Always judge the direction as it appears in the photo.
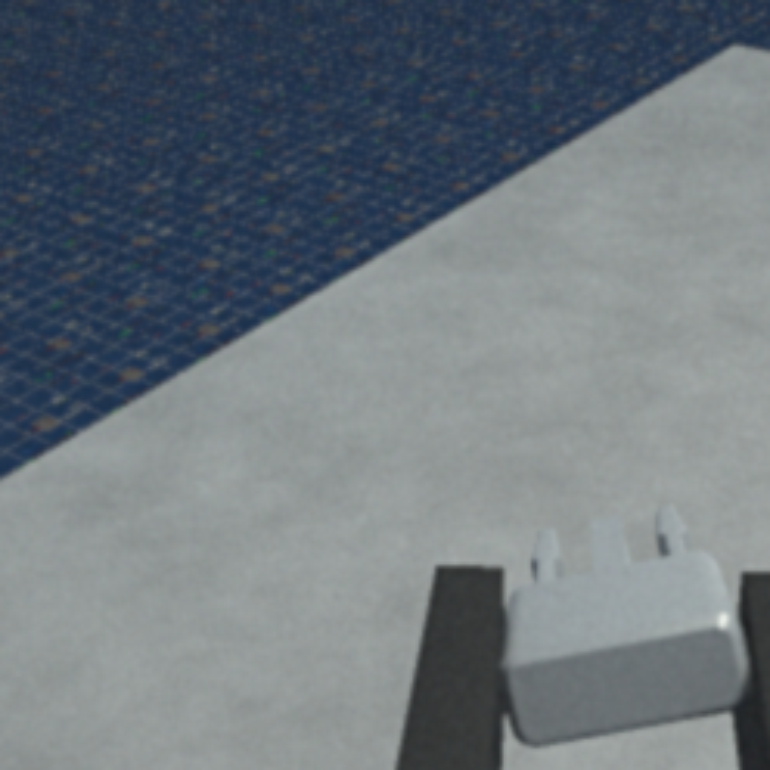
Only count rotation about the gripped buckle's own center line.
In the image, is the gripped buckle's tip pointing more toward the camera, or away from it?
Away

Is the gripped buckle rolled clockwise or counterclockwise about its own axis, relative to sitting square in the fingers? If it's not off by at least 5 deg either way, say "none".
Counterclockwise

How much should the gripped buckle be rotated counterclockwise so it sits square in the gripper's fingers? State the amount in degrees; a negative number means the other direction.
-13
